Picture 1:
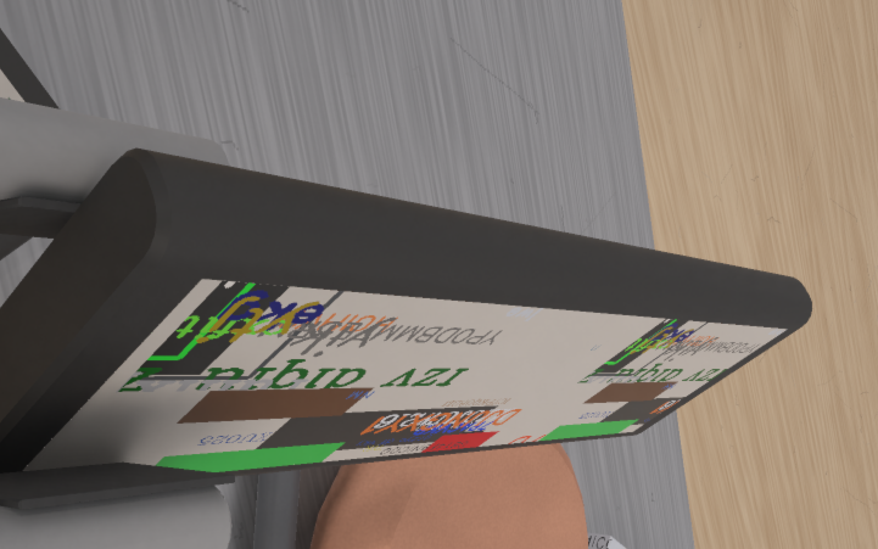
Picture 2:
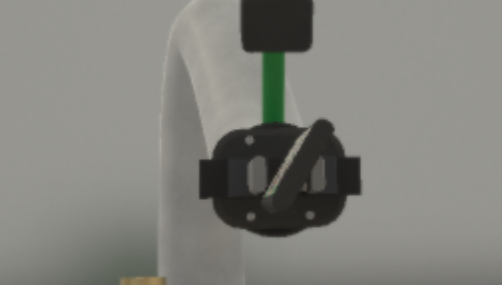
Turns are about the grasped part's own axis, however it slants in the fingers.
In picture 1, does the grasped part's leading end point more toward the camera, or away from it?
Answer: away

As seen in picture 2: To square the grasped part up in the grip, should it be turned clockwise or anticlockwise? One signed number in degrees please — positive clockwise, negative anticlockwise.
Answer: -31

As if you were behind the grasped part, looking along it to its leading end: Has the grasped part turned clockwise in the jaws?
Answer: no

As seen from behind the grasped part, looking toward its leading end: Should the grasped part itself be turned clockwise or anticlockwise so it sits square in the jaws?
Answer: clockwise
